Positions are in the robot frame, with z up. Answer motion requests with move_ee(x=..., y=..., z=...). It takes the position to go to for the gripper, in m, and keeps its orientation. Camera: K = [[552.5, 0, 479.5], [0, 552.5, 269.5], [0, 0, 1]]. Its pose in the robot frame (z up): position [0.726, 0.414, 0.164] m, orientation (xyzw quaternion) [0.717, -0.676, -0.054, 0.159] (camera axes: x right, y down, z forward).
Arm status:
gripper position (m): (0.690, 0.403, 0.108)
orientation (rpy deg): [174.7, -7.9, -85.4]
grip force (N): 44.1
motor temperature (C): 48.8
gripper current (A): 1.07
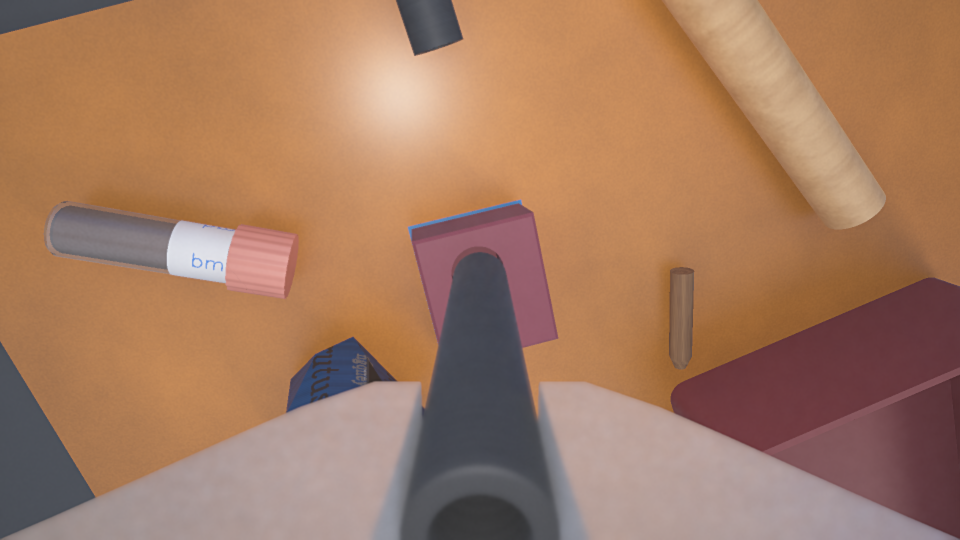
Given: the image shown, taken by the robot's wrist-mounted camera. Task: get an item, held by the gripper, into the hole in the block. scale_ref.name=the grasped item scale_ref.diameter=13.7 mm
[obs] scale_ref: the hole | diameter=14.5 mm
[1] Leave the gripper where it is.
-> move_ee(x=0.690, y=0.403, z=0.108)
